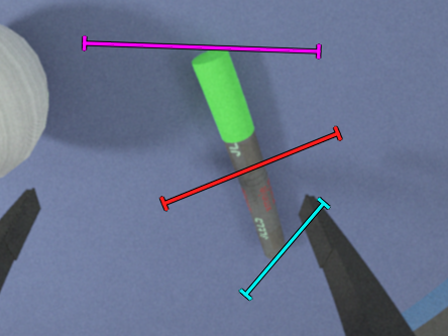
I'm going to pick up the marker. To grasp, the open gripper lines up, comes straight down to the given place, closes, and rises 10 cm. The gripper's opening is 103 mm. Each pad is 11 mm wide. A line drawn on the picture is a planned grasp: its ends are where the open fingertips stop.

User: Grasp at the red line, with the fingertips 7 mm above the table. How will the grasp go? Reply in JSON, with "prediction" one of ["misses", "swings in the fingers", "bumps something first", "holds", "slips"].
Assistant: {"prediction": "holds"}
